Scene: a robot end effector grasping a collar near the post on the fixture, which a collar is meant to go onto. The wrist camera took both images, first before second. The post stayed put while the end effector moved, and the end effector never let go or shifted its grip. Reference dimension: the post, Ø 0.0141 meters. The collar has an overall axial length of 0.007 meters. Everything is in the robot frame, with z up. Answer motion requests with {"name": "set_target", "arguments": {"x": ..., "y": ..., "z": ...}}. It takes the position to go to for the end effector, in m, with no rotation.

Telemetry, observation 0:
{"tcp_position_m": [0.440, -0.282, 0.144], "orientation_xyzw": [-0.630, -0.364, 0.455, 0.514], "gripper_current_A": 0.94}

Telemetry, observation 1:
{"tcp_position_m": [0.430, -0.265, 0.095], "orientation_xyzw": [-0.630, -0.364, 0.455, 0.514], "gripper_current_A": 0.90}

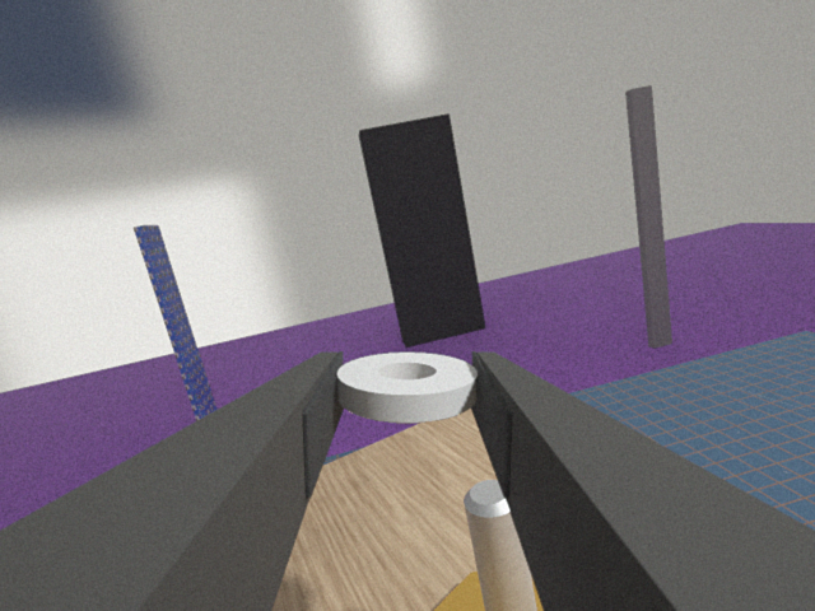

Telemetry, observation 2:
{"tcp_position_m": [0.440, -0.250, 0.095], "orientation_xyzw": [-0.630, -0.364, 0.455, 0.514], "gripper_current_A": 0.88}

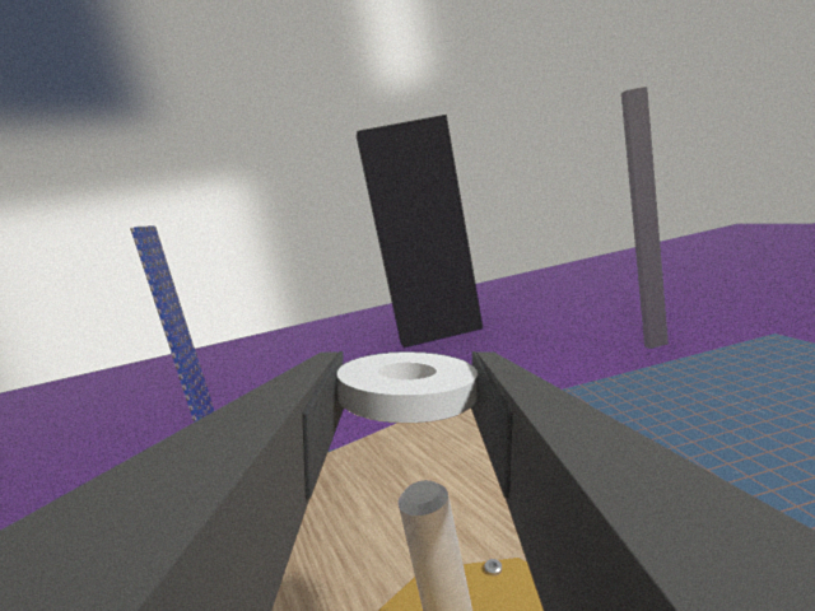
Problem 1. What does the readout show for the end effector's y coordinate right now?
-0.250 m
